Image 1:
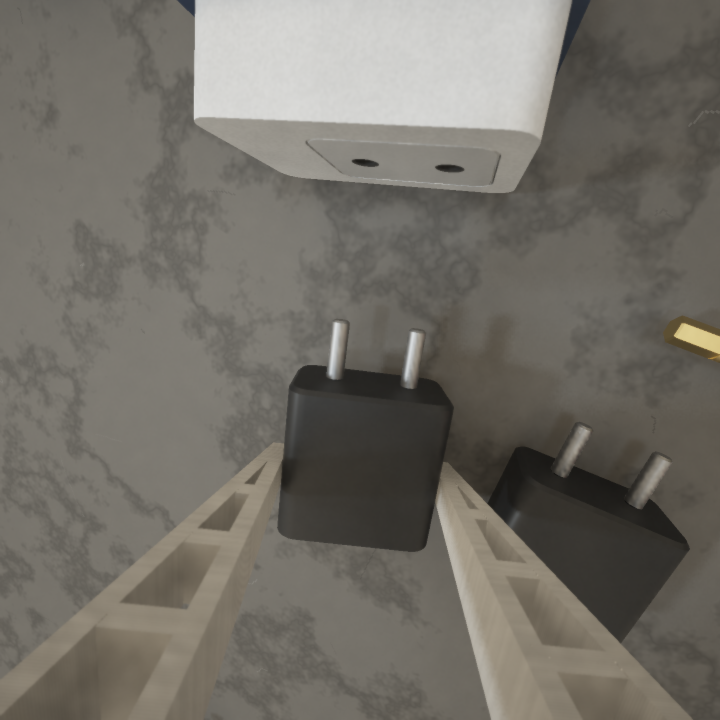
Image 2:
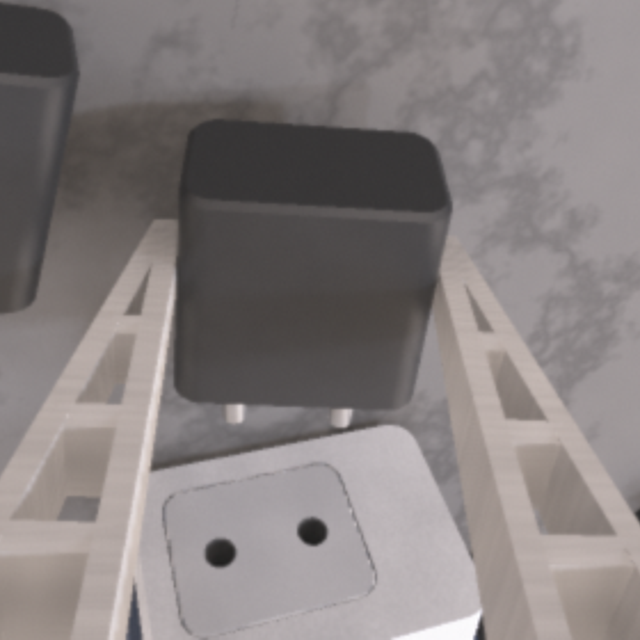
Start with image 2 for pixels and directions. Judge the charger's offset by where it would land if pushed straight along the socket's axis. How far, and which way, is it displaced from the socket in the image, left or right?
1 mm right
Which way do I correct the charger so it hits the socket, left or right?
left
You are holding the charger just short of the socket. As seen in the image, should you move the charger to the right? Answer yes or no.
No
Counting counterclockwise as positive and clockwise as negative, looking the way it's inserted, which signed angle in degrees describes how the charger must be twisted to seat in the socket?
16°
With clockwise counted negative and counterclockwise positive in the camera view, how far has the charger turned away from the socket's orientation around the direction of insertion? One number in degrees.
-16°
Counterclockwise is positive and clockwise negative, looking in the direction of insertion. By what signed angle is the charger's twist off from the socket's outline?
-16°
